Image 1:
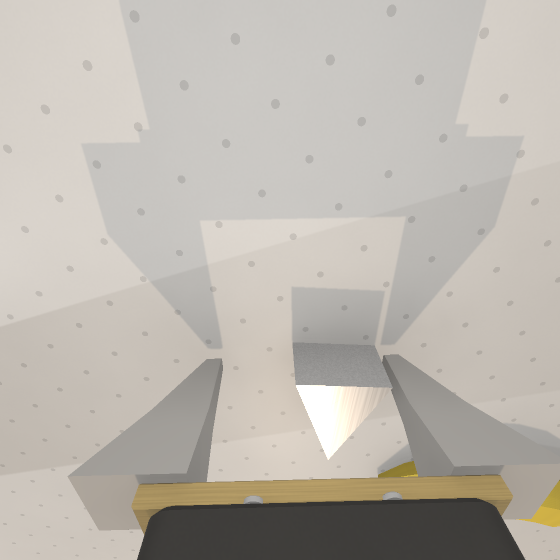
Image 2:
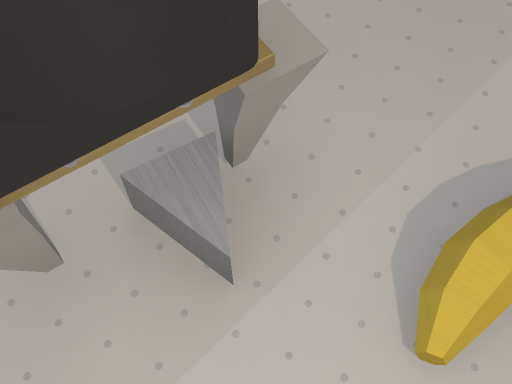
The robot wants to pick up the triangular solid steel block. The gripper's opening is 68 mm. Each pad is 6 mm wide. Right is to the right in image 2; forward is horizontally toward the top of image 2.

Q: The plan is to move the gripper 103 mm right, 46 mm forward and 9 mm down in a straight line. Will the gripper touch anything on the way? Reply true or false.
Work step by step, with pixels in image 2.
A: Path of the gripper's tip: (148, 207) to (414, 117)
Height above the table: 5 mm to -3 mm
After 33 mm, a finger hits the triangular solid steel block at (134, 185).
Answer: true
